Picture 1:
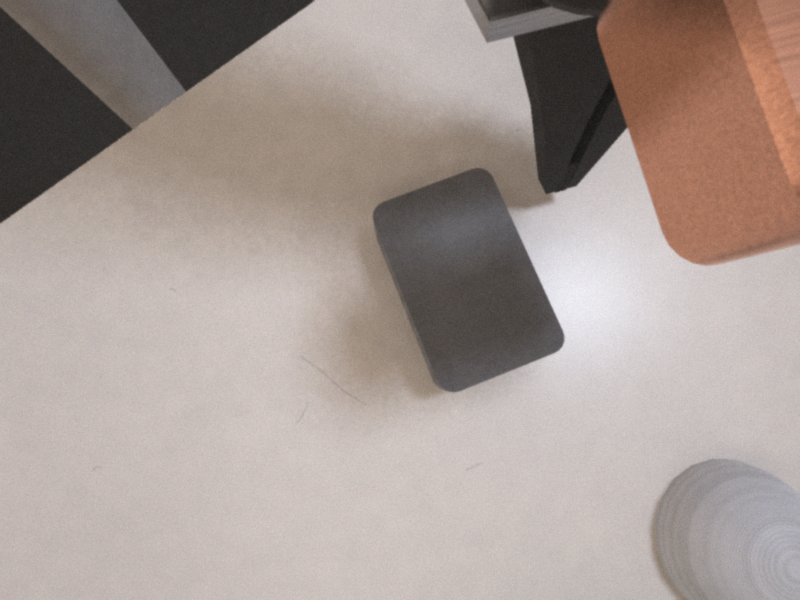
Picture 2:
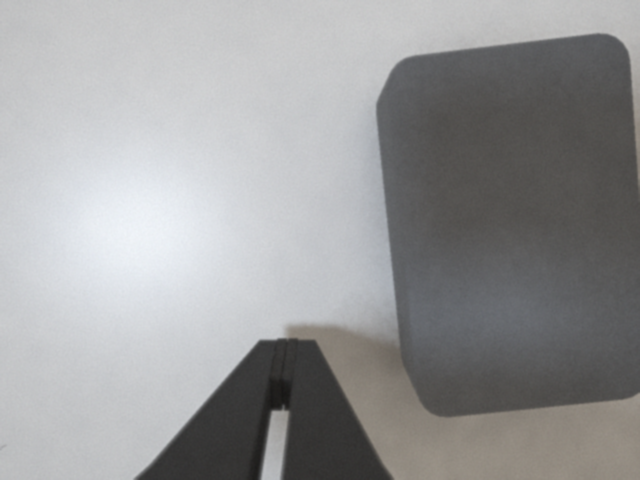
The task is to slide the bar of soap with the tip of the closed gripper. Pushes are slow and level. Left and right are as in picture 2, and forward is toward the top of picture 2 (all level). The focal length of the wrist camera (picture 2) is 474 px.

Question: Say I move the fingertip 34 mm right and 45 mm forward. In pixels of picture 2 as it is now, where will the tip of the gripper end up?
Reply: (429, 166)

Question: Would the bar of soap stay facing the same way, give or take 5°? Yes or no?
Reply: No

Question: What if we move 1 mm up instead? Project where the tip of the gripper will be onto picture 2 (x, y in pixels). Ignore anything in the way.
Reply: (287, 354)
